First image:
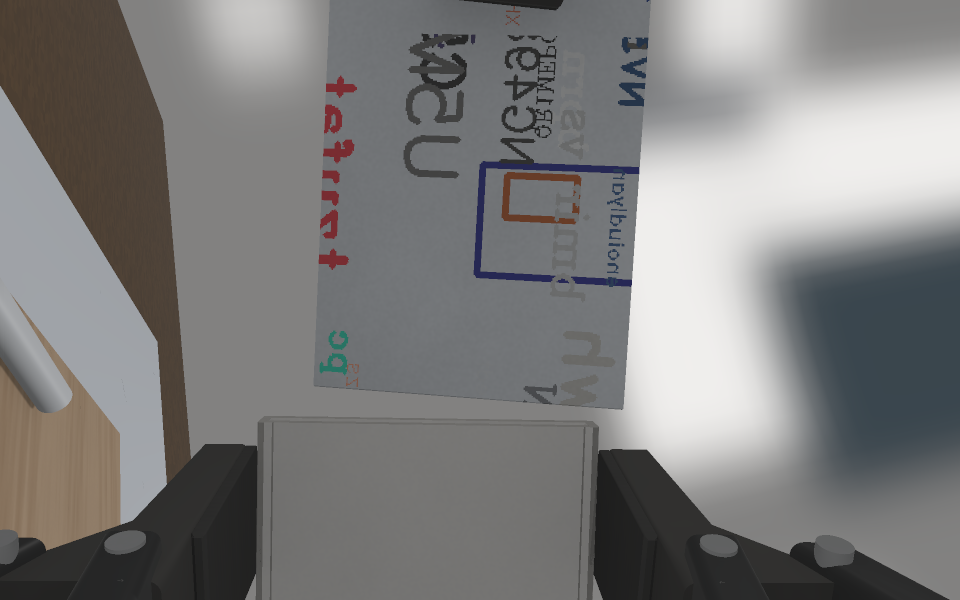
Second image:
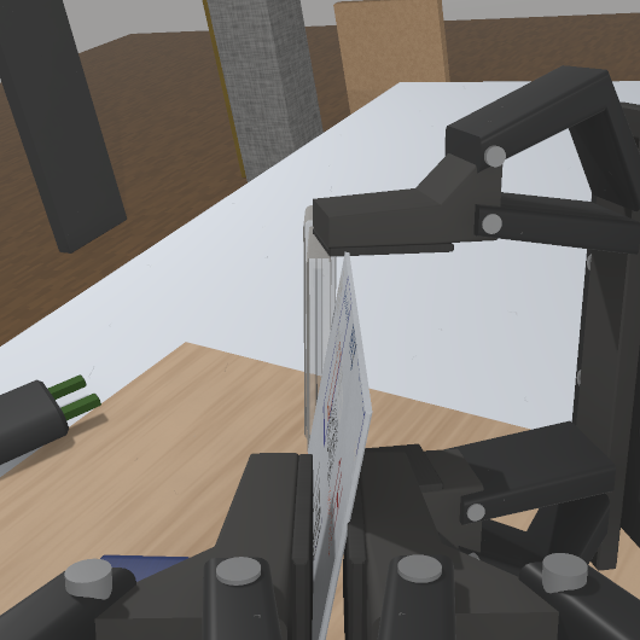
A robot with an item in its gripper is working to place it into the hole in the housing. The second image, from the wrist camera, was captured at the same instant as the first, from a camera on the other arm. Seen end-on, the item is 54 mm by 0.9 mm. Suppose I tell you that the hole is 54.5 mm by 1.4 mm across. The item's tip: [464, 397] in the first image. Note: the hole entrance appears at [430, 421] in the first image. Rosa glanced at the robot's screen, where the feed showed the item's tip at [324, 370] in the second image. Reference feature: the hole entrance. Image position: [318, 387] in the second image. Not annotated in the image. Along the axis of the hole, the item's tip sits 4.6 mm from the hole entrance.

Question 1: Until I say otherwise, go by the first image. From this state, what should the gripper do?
Roll the item 10° counterclockwise, as seen from its back end. Shift the item 5.8 mm left and 1.2 mm farther from the camera. Then guide it straight in.
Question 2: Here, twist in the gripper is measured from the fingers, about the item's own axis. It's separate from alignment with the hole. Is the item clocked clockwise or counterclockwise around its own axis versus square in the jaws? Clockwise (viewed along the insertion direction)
Clockwise
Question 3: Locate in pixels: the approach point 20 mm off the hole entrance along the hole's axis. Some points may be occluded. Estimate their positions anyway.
[433, 307]
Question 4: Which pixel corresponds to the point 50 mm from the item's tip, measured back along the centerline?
[480, 105]
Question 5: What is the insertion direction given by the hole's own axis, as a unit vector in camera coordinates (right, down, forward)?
[-0.03, 1.00, 0.05]
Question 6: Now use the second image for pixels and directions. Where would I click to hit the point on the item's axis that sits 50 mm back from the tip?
[326, 477]
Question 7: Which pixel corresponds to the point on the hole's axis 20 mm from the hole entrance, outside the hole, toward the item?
[318, 425]
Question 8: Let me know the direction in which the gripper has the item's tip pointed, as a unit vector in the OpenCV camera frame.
[-0.05, -0.25, 0.97]
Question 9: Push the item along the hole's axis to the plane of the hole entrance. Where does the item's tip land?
[324, 363]
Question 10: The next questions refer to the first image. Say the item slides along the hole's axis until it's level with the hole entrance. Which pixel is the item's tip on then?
[464, 423]
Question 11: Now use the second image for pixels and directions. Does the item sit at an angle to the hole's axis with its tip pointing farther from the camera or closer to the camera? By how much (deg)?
Farther, 2°
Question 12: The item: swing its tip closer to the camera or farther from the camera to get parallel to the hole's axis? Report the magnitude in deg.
Closer, 2°
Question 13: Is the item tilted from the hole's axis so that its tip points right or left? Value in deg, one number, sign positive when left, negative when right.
0
